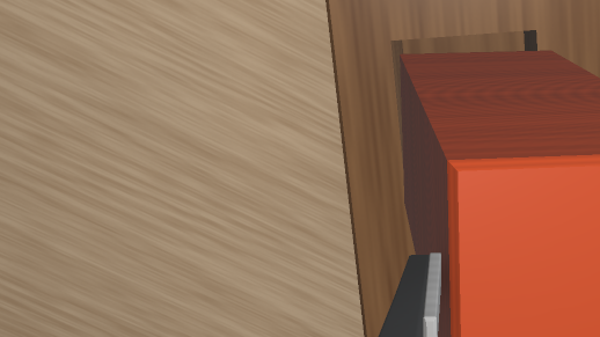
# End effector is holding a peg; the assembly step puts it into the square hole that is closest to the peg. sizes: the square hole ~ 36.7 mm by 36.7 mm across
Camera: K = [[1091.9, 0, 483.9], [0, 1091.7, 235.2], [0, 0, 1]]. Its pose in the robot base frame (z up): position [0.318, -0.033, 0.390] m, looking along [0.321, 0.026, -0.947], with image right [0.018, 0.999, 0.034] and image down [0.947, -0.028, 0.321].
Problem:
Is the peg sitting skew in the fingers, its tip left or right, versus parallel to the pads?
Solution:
left
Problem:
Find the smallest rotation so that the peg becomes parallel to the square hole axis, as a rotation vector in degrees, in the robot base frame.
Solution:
[5, 3, 0]
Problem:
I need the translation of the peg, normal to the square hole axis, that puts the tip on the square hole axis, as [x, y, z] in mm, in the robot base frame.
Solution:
[-1.0, -1.4, 0.0]
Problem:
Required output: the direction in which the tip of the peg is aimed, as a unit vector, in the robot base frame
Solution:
[0.05, -0.09, -0.99]
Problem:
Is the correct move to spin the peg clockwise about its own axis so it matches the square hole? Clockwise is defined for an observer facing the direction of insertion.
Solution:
no
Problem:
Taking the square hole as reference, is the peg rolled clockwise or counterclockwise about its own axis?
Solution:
clockwise
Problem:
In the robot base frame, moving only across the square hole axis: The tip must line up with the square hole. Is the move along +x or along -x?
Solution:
-x
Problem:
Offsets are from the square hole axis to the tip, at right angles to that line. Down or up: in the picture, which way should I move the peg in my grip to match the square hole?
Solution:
up
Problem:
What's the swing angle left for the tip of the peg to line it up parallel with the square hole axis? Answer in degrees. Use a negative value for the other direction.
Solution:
-5
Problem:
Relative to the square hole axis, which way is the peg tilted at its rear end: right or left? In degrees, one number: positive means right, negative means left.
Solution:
5
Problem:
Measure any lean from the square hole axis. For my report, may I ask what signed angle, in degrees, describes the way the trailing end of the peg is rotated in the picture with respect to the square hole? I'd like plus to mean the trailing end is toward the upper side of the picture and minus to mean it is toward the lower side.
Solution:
+3°
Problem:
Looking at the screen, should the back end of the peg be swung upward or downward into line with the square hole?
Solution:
downward
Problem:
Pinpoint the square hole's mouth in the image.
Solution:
(469, 107)
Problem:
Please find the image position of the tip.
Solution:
(476, 126)
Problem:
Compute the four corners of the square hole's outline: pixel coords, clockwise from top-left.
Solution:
(390, 40), (536, 29), (544, 170), (404, 181)
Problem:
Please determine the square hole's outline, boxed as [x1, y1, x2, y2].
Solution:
[390, 29, 544, 181]
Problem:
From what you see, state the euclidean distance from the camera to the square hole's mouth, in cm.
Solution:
28.2 cm
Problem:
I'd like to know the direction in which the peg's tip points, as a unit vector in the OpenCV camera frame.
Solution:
[-0.12, -0.26, 0.96]
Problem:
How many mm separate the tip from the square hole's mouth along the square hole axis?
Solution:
Can't tell exactly from nearly end-on: probably 3 to 32 mm. A look from the side would settle it.
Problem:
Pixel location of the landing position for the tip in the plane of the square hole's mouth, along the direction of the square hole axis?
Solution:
(474, 110)
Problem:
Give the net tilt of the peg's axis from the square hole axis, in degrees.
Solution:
6 deg
